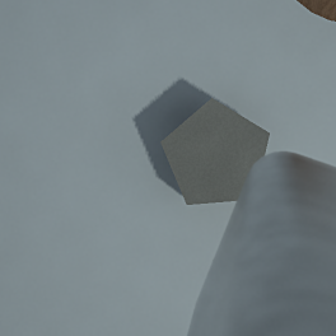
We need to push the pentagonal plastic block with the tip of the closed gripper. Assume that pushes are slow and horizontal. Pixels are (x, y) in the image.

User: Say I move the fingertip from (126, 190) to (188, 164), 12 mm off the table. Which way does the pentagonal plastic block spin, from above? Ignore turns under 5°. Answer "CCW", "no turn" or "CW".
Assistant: no turn
